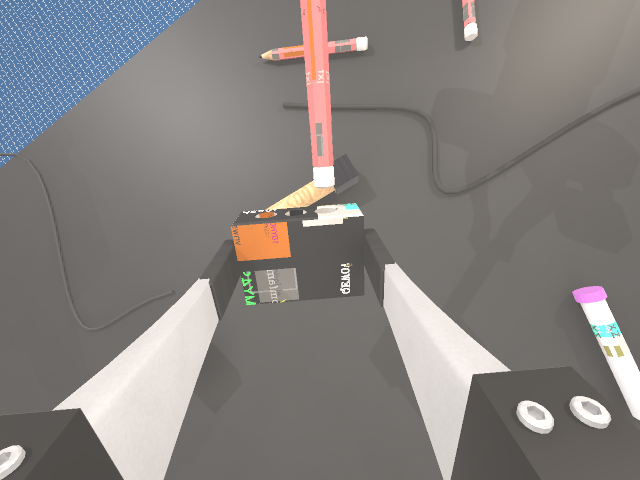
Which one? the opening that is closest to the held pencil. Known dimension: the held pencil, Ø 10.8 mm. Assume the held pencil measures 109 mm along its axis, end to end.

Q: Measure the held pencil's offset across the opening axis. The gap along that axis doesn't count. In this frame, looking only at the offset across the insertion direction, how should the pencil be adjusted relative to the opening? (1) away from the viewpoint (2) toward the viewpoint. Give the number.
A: 2
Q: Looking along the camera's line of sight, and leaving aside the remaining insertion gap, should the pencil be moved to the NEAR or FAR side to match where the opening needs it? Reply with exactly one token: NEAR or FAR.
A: NEAR
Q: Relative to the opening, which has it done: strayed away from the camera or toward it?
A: away
